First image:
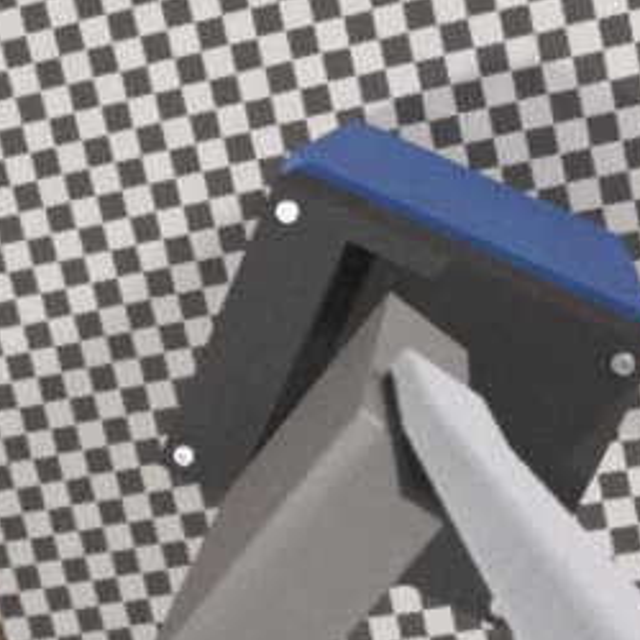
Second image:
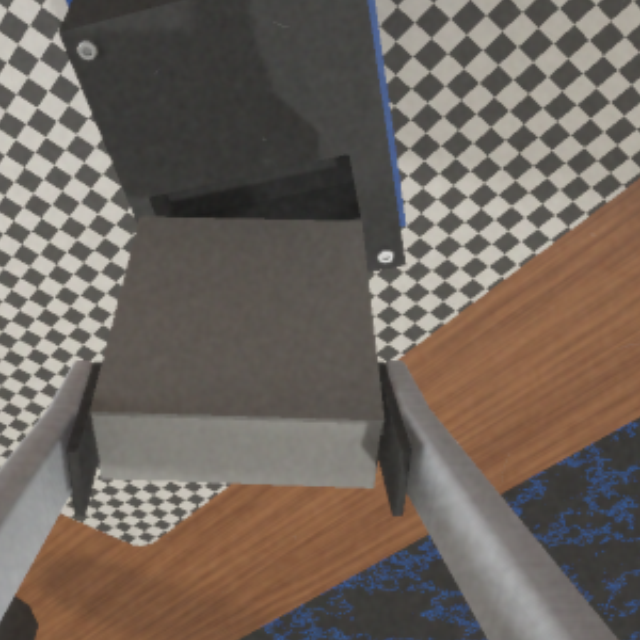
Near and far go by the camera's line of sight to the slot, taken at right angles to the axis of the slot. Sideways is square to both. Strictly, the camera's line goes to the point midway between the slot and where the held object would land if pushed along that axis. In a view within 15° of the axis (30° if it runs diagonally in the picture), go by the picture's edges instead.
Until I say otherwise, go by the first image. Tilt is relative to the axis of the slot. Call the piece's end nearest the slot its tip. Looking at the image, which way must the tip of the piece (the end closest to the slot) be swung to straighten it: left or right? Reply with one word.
right
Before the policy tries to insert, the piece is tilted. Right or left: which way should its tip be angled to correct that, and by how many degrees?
Right, 3 degrees
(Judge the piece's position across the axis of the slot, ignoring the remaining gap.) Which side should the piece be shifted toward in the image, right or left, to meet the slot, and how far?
Left, 5.4 mm
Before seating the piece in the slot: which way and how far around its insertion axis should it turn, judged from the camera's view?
counterclockwise 14°
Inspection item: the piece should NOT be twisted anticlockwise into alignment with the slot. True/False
False
